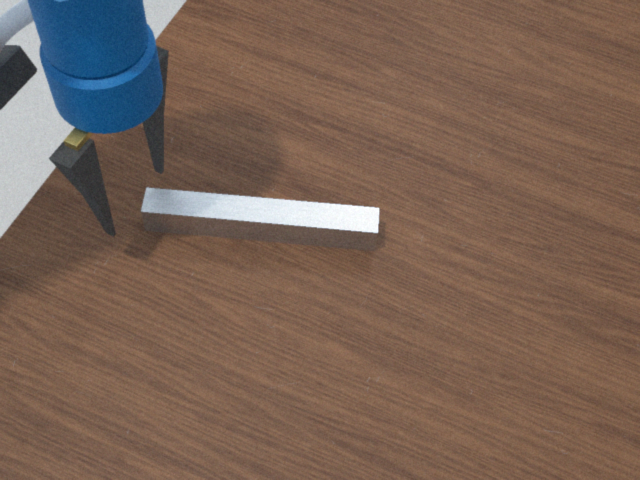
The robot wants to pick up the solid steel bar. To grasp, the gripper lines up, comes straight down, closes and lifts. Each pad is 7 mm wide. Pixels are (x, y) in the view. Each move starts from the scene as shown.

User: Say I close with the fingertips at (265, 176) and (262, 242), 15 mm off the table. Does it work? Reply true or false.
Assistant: true

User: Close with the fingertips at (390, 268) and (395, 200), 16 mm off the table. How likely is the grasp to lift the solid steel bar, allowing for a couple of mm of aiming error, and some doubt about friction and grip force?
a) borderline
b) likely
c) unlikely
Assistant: c

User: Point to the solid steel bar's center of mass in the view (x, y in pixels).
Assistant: (261, 219)
